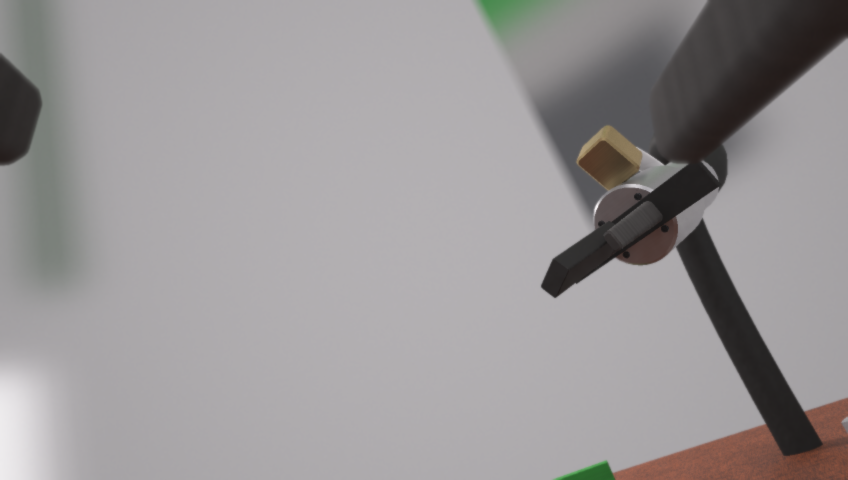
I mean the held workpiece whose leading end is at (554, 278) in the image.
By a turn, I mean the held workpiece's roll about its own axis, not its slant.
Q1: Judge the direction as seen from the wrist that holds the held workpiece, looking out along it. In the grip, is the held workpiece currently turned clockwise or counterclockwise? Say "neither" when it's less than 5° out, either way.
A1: Clockwise

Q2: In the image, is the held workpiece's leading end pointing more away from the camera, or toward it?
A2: Toward

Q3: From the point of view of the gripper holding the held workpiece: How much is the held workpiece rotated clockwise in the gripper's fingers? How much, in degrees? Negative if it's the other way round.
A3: 22
